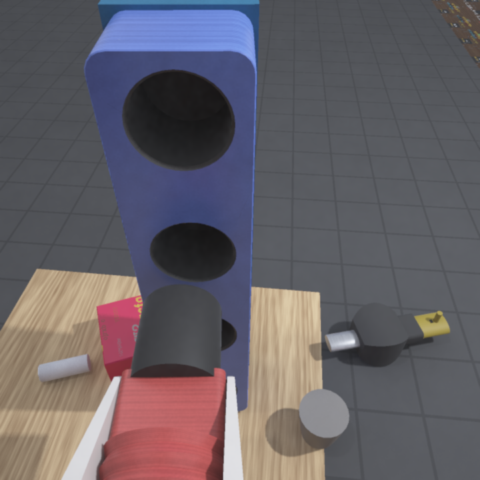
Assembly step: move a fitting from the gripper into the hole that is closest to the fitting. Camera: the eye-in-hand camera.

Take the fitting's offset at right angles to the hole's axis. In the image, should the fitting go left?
No

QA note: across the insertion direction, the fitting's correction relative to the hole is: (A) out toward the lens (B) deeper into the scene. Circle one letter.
A
